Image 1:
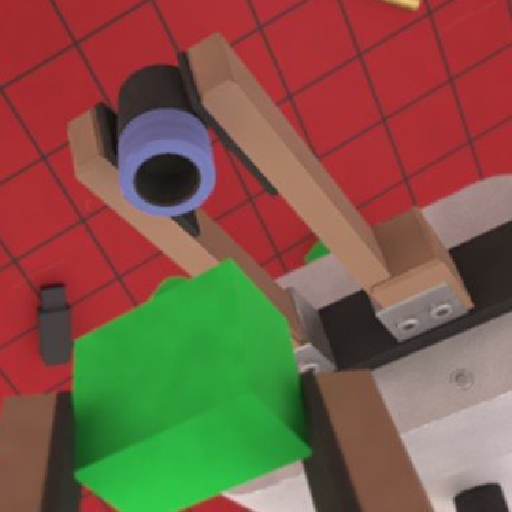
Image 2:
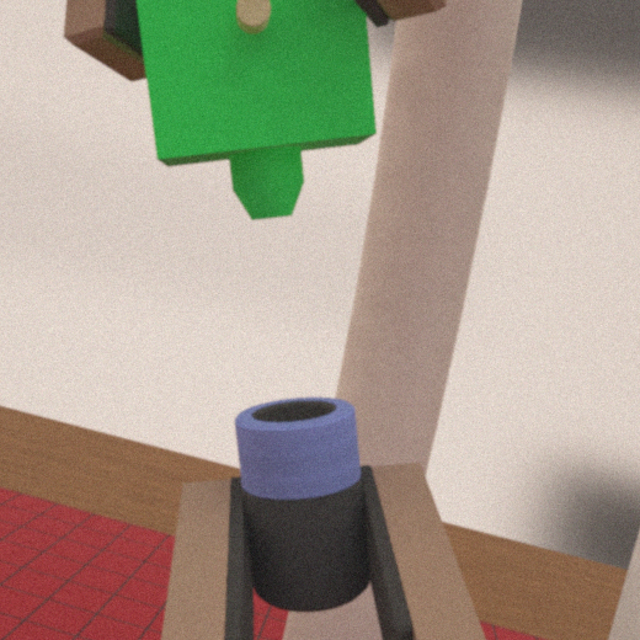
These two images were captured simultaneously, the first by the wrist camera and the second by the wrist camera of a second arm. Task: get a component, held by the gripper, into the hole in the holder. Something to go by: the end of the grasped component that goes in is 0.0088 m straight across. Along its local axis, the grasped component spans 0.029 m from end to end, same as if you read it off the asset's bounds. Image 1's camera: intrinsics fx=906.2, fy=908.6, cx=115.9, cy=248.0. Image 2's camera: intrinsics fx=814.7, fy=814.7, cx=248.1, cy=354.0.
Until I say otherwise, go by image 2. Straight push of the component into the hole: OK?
Yes. It's lined up and straight, so slide it straight in.
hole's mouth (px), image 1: (167, 180)
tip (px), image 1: (176, 289)
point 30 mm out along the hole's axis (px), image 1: (179, 316)
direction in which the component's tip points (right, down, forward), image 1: [-0.01, -0.66, 0.75]
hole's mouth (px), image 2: (294, 410)
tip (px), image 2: (271, 218)
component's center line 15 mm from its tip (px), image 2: (258, 90)
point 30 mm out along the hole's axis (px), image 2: (268, 170)
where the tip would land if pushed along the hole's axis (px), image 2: (292, 411)
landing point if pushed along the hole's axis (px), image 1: (167, 182)
